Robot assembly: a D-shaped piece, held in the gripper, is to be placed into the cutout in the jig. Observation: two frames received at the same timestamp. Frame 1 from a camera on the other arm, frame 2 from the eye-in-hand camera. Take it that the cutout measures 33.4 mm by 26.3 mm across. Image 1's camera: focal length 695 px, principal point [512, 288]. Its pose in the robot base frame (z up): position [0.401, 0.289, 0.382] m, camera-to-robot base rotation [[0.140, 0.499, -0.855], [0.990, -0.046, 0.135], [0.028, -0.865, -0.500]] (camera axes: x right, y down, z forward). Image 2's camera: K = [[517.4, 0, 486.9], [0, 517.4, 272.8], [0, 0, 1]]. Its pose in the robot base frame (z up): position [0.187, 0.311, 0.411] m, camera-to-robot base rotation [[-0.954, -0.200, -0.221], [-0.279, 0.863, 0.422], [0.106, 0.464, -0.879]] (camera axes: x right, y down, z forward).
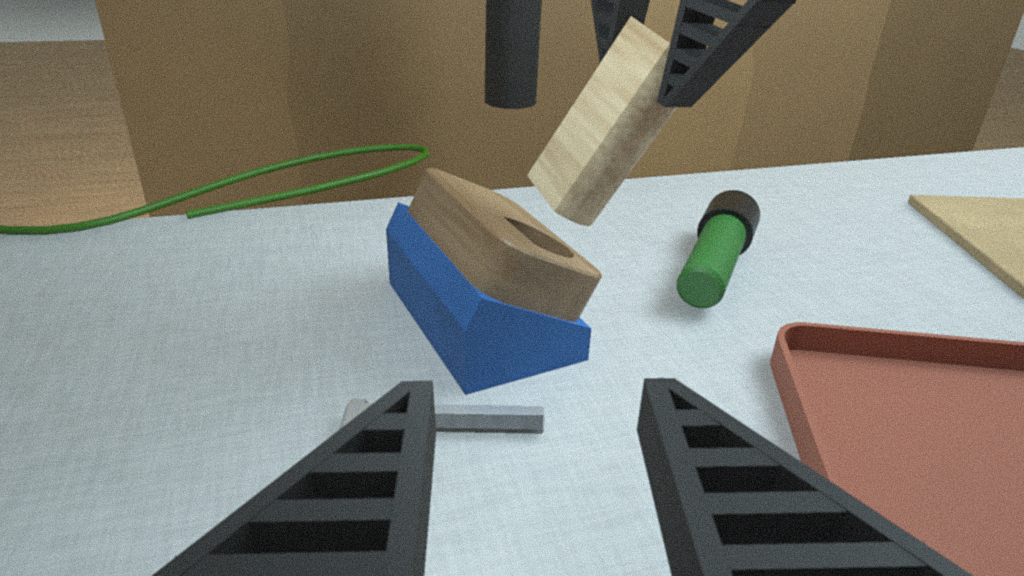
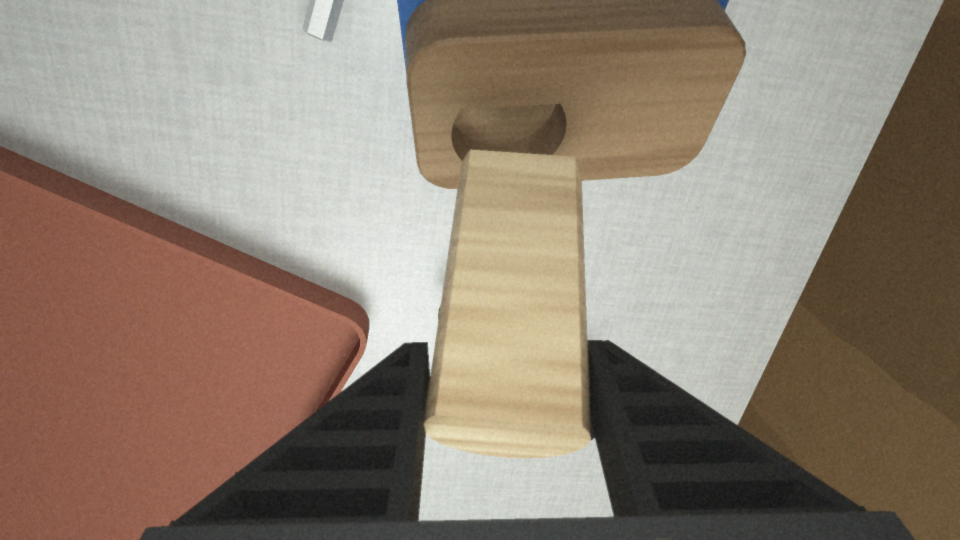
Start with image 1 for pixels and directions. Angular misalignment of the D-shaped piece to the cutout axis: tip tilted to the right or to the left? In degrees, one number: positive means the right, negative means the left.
-7

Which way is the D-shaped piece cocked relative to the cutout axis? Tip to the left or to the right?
Left

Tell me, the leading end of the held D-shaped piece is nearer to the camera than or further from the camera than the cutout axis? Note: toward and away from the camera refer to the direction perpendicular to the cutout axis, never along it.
Further

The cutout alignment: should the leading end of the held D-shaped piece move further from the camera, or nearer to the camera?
Nearer

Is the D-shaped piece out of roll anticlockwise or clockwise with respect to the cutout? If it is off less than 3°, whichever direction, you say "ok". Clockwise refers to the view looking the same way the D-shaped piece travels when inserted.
ok

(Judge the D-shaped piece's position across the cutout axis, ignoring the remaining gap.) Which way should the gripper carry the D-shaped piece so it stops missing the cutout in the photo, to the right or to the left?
It should carry it to the left.

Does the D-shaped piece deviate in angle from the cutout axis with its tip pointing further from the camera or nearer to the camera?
Further
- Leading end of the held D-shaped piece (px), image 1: [557, 200]
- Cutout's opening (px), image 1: [537, 237]
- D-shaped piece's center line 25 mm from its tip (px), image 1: [594, 147]
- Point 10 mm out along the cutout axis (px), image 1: [548, 214]
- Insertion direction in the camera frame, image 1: [-0.45, 0.86, 0.26]
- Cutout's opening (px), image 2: [509, 133]
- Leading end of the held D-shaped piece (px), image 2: [520, 178]
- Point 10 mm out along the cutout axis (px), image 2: [513, 158]
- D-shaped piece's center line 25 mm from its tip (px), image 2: [516, 252]
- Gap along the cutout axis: 16.5 mm
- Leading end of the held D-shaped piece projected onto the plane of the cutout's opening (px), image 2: [511, 137]
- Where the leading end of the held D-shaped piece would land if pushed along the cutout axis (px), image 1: [538, 237]

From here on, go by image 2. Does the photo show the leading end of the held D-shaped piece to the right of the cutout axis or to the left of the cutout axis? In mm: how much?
0.6 mm right

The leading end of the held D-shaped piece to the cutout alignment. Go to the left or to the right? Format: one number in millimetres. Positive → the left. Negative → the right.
0.6
